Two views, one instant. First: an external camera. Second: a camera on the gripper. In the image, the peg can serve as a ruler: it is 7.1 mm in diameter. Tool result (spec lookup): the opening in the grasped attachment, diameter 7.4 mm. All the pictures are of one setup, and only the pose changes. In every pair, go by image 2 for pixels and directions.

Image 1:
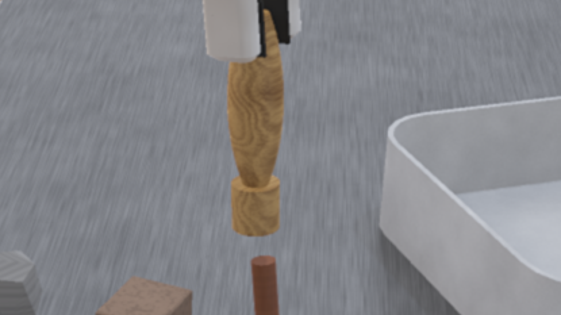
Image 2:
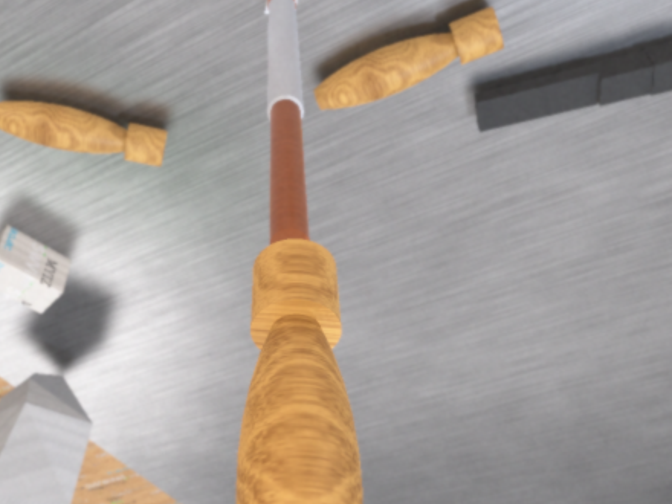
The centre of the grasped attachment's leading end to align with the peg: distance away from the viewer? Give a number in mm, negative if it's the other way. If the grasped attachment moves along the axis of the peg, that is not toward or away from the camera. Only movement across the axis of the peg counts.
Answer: 2.1
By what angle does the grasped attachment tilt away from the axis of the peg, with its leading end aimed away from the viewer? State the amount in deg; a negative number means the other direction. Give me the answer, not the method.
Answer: -5
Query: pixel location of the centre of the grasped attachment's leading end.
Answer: (294, 269)

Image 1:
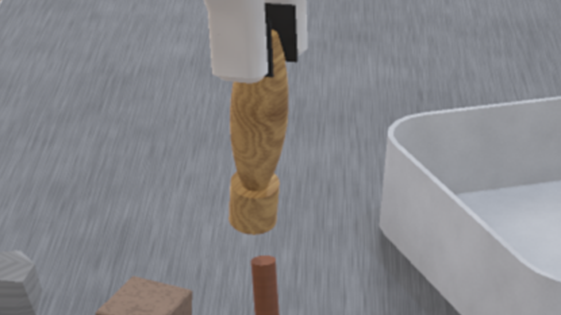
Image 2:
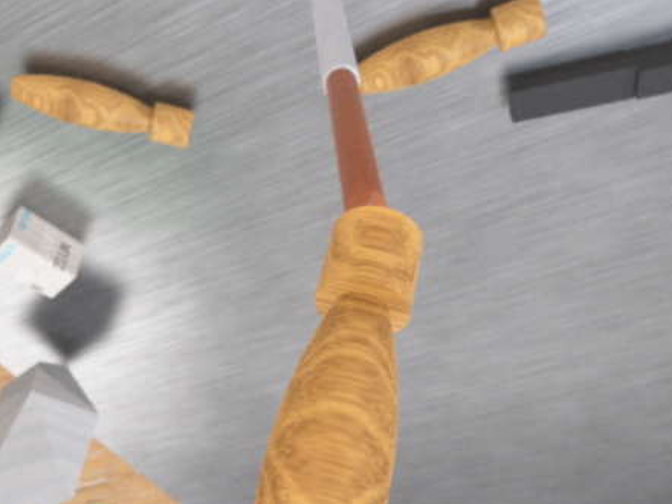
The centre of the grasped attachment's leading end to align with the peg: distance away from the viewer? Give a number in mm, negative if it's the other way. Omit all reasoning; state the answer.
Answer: 2.5
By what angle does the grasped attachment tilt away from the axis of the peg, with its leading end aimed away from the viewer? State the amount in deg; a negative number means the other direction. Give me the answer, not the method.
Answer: -11
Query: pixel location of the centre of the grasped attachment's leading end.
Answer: (377, 236)

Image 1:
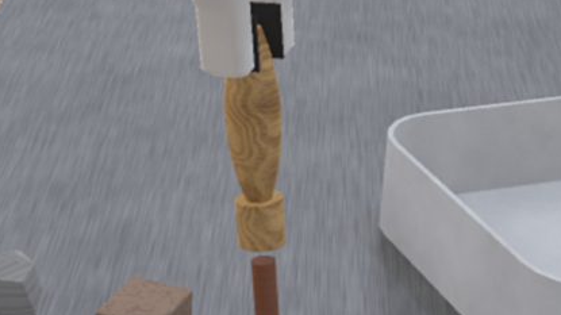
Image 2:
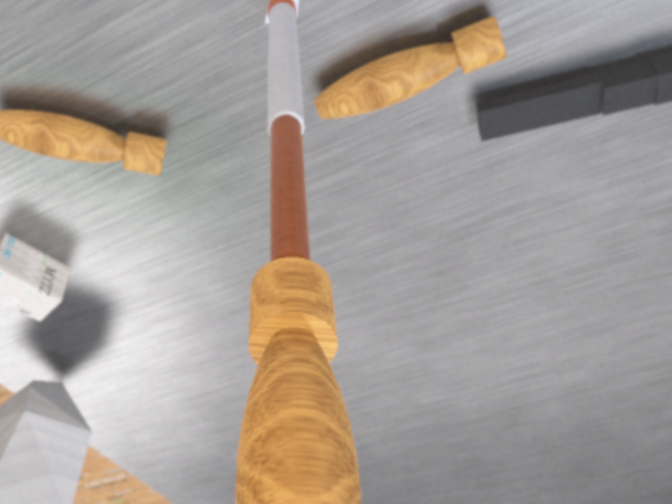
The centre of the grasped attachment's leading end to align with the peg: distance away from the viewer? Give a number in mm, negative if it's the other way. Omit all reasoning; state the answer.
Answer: 0.0
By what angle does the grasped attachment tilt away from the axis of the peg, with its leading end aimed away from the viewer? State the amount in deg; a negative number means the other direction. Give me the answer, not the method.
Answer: 0
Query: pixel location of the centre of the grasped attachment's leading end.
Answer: (291, 288)

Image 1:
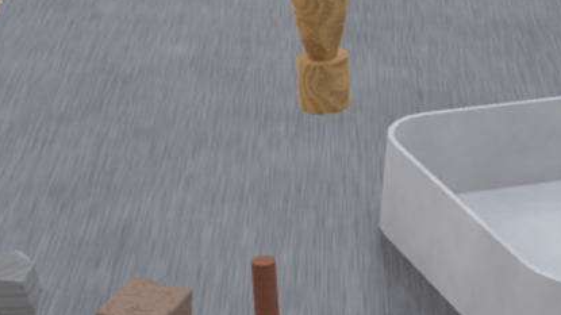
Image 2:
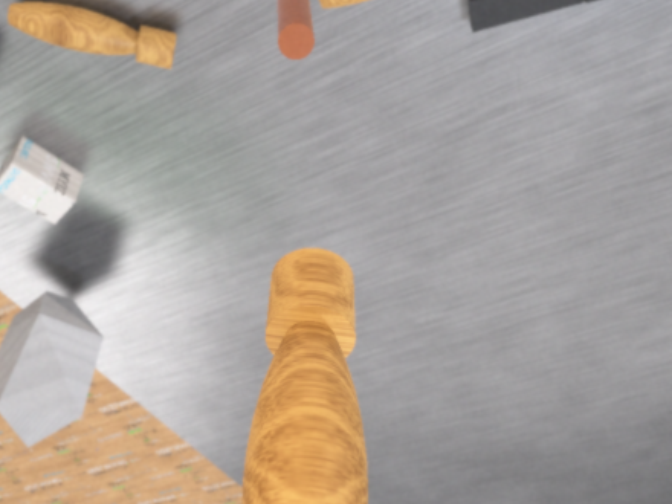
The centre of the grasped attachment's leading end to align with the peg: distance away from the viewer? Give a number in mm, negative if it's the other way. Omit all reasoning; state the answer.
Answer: -21.4
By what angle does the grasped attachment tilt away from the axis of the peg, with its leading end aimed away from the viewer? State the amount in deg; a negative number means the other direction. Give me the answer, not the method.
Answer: -2
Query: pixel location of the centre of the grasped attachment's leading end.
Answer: (312, 279)

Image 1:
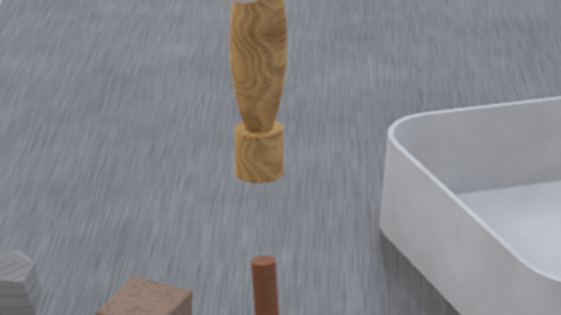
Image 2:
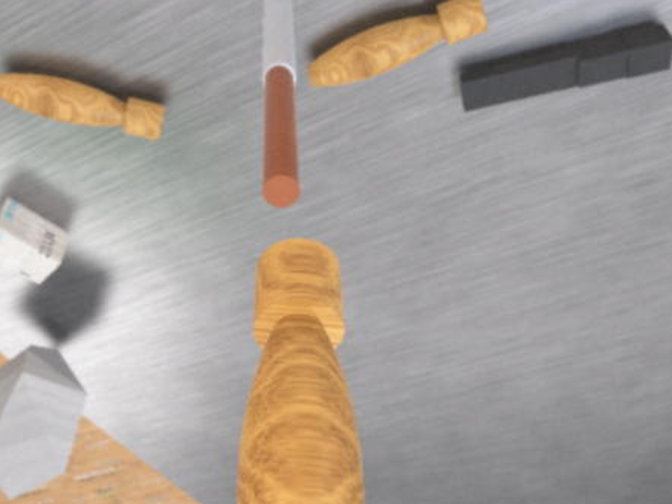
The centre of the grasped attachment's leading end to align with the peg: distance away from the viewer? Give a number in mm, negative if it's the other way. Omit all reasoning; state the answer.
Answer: 0.7
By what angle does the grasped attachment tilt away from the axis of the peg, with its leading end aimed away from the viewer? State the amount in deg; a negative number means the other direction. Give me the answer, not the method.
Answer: -5
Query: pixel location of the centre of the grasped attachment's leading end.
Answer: (298, 269)

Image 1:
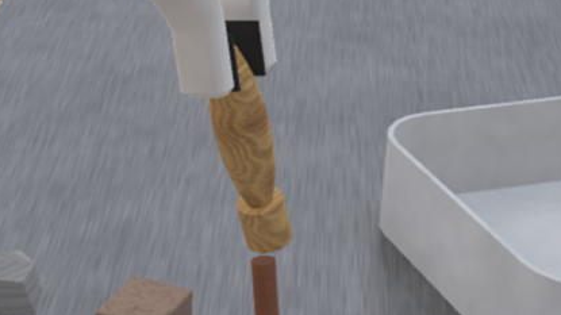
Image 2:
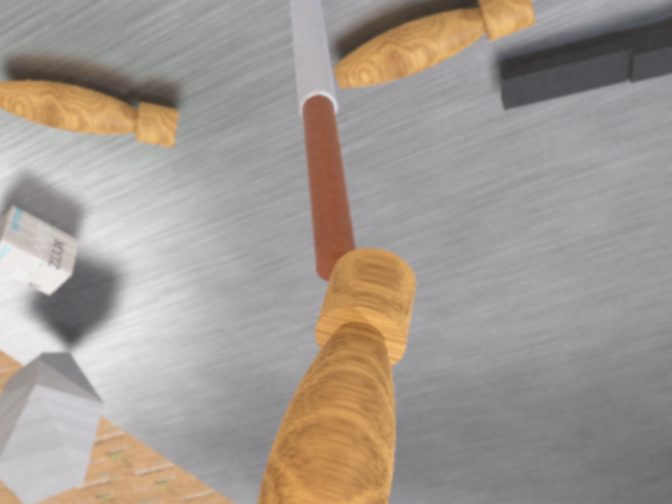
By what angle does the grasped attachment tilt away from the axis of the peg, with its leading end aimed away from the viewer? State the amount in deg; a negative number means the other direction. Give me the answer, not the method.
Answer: 3
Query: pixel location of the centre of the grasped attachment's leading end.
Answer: (373, 279)
